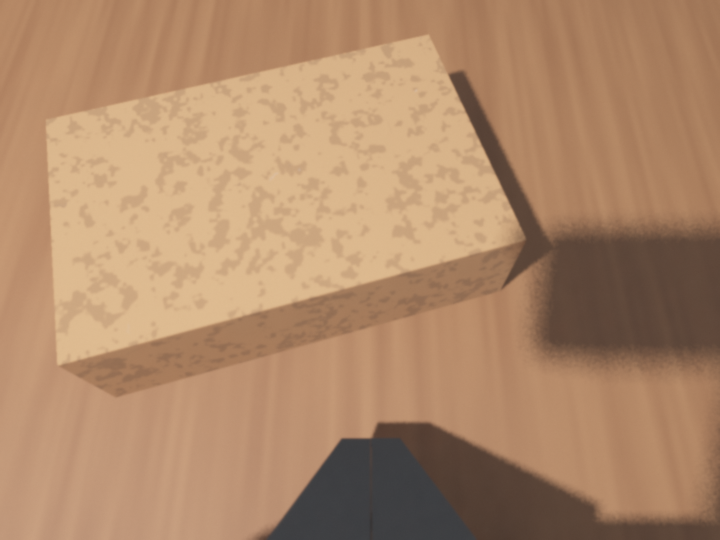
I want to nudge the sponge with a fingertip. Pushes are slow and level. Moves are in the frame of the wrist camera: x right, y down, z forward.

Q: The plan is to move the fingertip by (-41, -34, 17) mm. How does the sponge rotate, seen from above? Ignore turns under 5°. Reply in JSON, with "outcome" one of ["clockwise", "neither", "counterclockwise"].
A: {"outcome": "clockwise"}

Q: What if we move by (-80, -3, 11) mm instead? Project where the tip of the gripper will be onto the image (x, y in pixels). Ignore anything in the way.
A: (34, 436)
